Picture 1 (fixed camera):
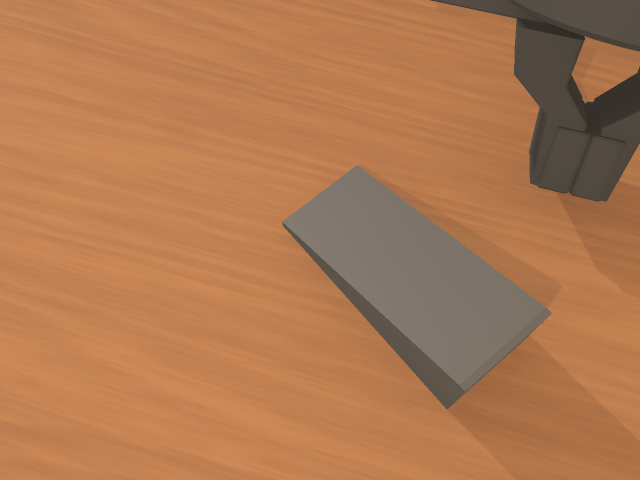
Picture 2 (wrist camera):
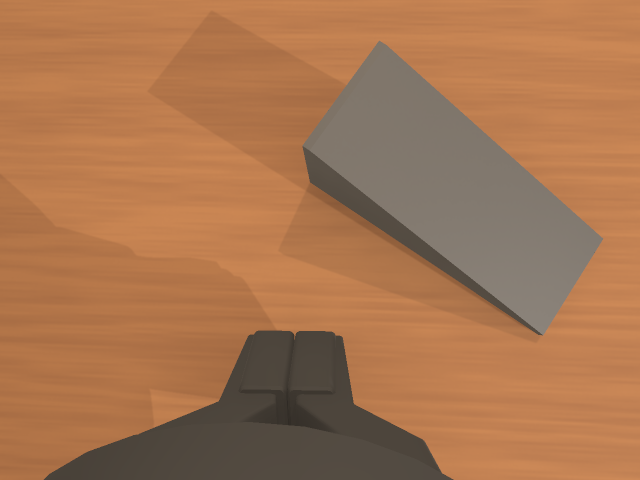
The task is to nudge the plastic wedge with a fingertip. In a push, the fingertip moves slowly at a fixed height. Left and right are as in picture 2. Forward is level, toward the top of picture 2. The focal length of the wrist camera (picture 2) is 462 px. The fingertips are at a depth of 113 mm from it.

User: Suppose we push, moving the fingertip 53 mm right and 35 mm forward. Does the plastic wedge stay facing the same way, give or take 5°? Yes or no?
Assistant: No

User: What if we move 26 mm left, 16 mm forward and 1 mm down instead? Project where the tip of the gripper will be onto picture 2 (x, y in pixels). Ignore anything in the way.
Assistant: (197, 309)

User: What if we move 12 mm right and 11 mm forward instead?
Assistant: (345, 330)

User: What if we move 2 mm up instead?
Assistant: (296, 375)
